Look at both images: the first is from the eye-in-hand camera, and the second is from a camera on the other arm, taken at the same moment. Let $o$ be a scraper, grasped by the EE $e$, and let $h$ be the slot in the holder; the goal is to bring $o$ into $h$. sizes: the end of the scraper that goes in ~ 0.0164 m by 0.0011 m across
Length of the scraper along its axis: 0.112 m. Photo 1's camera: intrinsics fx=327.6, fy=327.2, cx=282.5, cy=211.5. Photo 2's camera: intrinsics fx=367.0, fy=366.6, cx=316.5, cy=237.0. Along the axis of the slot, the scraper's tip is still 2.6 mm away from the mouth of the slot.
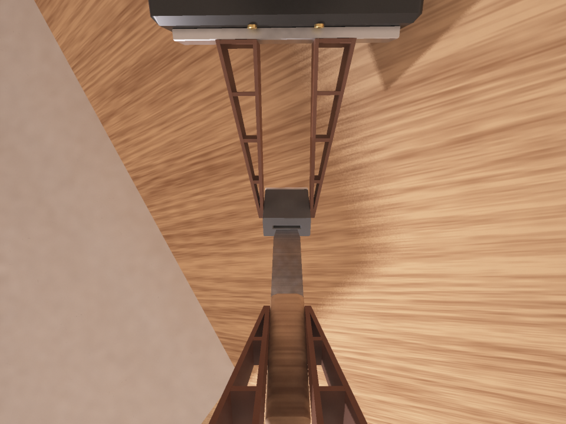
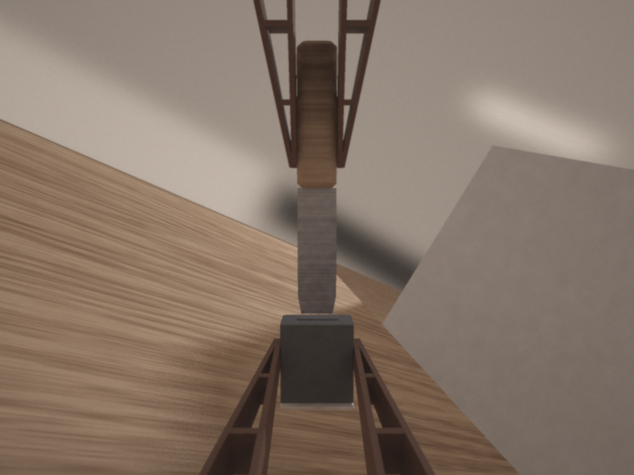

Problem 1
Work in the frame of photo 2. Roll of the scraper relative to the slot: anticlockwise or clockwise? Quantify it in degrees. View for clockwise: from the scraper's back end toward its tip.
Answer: 0°
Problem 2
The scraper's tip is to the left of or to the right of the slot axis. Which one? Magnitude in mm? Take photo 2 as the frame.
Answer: 0.0 mm
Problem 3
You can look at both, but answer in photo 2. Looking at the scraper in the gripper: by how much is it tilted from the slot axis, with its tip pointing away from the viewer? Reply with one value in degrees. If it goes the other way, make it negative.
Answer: 0
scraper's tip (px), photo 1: (286, 229)
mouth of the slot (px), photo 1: (286, 227)
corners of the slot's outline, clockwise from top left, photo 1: (273, 226), (300, 225), (300, 228), (273, 228)
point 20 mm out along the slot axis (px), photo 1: (286, 248)
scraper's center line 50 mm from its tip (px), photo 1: (287, 292)
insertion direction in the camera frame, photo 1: [0.01, -0.60, 0.80]
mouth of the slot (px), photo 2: (316, 319)
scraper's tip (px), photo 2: (317, 313)
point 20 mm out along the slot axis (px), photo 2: (316, 273)
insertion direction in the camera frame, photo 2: [0.00, 1.00, 0.06]
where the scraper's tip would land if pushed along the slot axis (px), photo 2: (317, 319)
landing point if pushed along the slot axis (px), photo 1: (286, 227)
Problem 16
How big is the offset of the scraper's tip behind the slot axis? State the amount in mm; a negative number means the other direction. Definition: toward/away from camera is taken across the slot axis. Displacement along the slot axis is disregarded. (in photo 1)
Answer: 0.0
